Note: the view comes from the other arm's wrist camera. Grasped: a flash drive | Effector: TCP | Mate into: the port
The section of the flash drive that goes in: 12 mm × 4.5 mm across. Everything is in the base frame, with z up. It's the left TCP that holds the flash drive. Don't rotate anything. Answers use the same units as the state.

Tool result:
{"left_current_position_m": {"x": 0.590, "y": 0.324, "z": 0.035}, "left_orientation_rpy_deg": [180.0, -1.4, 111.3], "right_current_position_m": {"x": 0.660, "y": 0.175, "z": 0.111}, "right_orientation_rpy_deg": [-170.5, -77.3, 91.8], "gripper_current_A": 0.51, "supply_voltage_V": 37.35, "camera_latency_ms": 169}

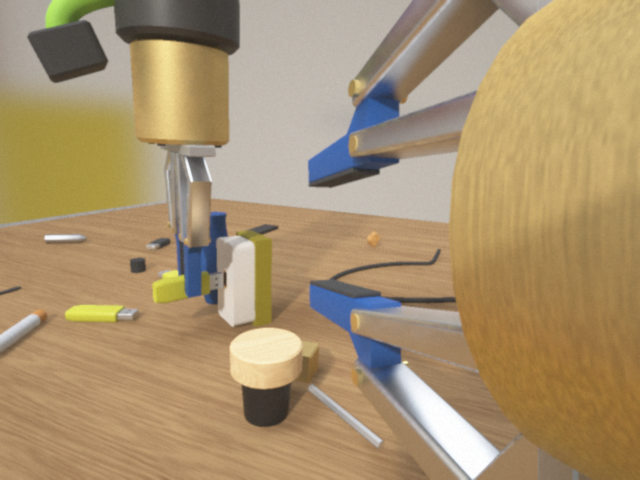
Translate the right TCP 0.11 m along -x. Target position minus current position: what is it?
{"x": -0.110, "y": 0.000, "z": 0.000}

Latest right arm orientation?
[-170.5, -77.3, 91.8]
